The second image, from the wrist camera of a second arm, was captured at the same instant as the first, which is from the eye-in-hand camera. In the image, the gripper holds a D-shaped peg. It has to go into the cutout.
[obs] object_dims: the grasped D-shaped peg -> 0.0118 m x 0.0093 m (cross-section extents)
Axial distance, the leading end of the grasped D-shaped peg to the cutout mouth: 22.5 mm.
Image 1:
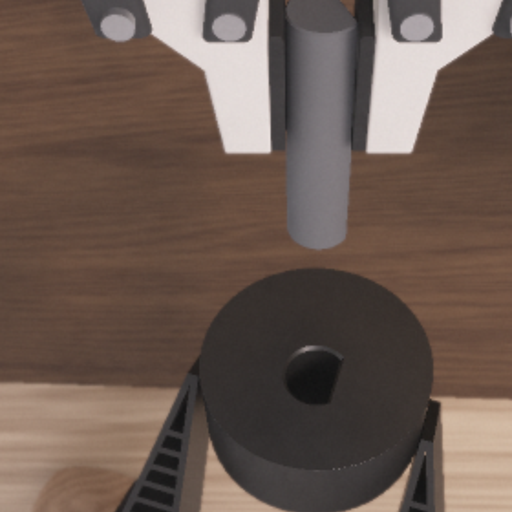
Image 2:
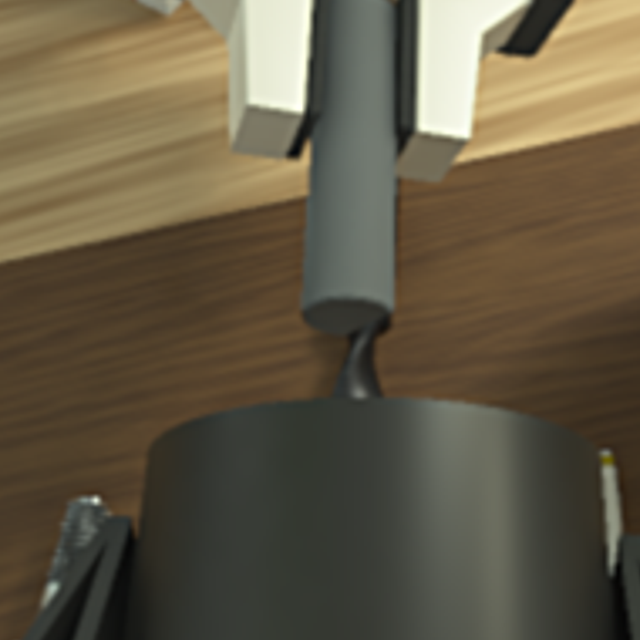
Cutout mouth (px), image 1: (316, 374)
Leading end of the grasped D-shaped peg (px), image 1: (318, 226)
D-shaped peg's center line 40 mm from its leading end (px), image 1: (323, 53)
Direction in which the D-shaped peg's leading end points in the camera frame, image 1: [0.00, 0.61, 0.79]
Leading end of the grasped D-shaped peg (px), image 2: (348, 317)
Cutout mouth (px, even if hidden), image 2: (383, 460)
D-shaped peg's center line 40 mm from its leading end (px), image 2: (356, 58)
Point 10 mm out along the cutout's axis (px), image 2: (385, 364)
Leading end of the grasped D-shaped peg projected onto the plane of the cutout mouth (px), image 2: (341, 503)
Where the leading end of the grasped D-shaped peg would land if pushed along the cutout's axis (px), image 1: (316, 294)
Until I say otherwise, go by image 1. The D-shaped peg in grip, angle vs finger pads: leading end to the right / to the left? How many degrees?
0 degrees
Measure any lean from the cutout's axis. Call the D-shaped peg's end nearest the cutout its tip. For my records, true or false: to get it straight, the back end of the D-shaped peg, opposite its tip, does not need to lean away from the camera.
True
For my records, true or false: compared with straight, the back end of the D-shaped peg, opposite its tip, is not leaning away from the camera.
False
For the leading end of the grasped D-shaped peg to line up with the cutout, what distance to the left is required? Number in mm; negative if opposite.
-0.6
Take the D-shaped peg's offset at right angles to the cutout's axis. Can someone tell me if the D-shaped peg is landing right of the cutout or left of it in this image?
It's landing left of it.
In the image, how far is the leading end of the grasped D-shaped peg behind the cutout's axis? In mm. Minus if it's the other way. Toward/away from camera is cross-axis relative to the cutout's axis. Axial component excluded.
19.2
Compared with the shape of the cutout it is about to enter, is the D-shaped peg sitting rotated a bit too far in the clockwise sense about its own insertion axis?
No
